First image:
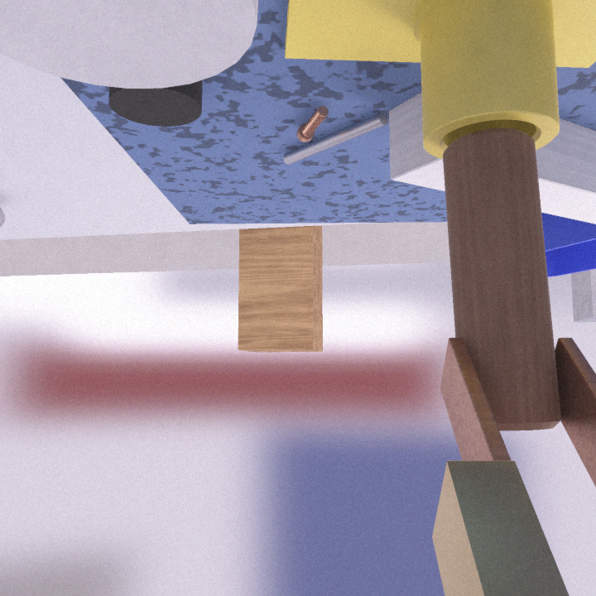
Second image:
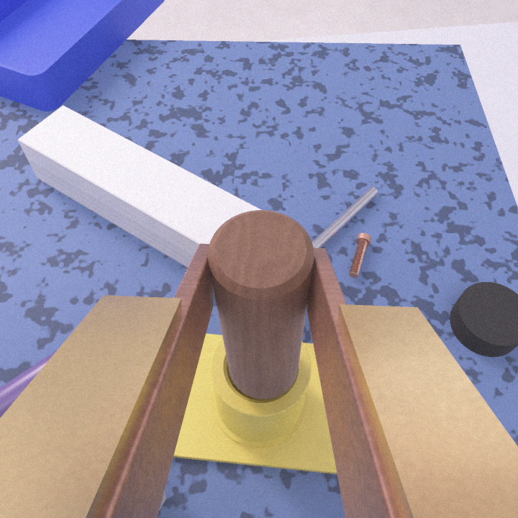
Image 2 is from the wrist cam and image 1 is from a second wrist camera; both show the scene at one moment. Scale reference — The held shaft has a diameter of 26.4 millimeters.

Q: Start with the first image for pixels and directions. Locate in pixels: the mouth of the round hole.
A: [489, 140]

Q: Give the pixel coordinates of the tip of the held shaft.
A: [487, 144]

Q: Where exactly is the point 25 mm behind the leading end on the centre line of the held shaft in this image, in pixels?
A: [493, 224]

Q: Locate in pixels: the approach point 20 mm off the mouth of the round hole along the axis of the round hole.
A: [491, 204]

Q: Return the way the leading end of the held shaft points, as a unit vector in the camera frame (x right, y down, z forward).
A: [-0.03, -0.99, 0.15]

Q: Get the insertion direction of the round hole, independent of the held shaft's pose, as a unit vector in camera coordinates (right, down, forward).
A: [0.00, -0.99, 0.12]

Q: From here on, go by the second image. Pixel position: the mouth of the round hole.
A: [261, 365]

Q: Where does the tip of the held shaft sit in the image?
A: [263, 366]

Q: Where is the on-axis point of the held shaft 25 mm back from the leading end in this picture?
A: [262, 341]

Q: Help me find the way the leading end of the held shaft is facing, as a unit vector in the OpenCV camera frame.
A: [0.02, 0.53, 0.85]

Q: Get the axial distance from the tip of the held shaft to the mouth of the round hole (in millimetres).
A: 1.7

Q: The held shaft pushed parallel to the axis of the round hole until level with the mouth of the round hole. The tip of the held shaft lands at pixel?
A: [263, 368]

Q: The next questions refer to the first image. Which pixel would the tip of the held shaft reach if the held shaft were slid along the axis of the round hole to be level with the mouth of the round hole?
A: [486, 138]

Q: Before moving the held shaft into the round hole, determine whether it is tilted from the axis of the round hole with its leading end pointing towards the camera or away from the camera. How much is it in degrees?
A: 1 degree away

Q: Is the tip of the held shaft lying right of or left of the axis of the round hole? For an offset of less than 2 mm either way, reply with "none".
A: none

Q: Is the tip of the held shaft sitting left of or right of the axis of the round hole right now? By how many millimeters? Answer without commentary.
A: 0.6 mm left

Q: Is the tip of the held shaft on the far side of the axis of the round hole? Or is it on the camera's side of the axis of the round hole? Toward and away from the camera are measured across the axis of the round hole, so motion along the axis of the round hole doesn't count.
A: camera's side

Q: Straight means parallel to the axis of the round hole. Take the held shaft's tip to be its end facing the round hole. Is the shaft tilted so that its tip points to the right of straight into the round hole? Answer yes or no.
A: no

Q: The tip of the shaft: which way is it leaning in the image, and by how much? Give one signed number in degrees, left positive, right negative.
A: 2°

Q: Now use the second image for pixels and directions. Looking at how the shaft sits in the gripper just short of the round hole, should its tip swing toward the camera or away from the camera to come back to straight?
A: Its tip should swing 2° toward the camera.
